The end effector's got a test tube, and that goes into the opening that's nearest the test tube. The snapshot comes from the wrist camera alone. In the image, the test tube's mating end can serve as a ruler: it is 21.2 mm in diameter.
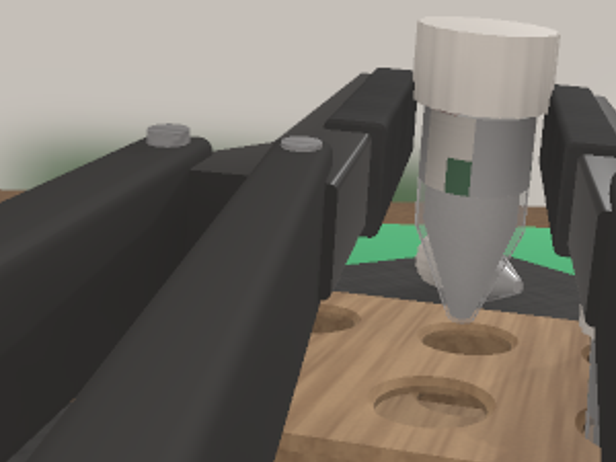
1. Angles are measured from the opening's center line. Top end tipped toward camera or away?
toward
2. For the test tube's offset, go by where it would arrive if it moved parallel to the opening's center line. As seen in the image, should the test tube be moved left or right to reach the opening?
Left
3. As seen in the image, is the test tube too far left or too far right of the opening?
Too far right
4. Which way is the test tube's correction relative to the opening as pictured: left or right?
Left
